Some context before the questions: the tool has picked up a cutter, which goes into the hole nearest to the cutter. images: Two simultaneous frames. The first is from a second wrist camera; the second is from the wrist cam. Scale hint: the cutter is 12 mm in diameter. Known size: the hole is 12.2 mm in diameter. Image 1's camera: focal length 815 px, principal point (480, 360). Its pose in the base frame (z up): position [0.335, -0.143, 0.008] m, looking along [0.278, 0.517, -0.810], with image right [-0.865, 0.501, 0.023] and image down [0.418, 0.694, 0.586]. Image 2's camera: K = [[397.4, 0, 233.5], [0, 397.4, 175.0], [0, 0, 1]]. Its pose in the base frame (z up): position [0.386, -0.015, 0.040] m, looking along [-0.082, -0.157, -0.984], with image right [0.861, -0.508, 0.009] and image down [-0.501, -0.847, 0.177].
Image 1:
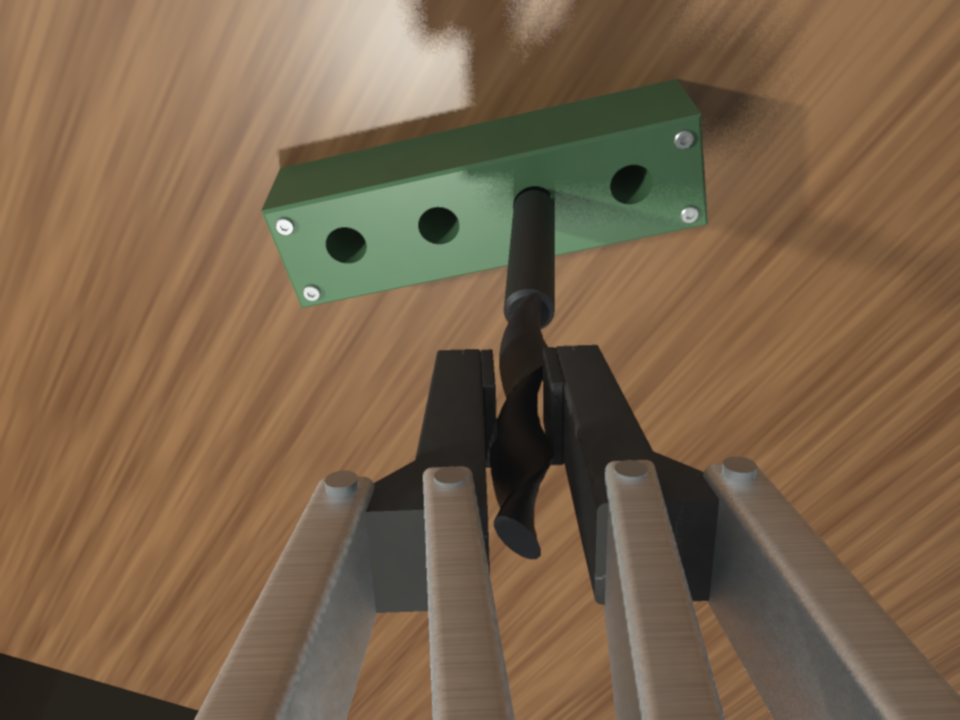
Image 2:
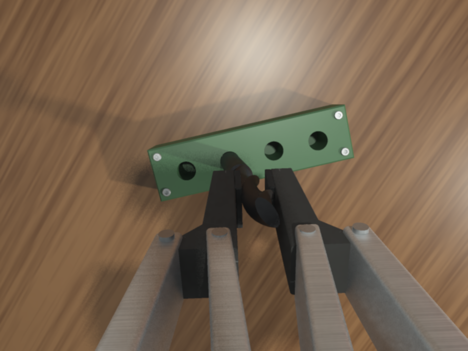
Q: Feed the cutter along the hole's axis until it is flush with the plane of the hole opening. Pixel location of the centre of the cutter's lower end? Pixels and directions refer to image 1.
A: (533, 205)
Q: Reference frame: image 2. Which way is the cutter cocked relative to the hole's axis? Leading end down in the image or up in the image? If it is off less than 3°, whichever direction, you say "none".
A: none
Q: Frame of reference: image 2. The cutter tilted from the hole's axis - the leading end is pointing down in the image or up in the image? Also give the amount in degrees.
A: 0°
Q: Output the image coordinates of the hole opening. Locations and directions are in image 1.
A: (533, 205)
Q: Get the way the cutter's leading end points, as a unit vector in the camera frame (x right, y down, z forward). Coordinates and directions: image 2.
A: [-0.11, -0.17, 0.98]
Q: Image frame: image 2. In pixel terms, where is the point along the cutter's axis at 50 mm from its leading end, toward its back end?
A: (239, 174)
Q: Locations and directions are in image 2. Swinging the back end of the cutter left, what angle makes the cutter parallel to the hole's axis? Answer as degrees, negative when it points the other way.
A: +6
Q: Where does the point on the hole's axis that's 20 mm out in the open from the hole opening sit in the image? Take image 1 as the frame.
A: (539, 237)
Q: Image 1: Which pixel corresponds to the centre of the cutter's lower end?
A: (534, 207)
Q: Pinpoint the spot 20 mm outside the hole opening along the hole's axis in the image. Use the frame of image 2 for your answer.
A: (229, 165)
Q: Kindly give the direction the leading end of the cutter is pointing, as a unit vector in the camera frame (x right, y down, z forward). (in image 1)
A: [0.08, -0.59, 0.80]
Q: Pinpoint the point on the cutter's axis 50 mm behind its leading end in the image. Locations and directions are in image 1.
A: (529, 301)
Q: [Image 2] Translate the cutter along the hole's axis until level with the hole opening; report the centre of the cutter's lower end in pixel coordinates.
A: (229, 161)
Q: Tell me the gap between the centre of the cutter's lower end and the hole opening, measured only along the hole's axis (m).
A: 0.0016 m
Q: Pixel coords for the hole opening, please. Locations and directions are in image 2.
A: (229, 161)
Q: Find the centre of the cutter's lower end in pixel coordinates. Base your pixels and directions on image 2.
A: (229, 161)
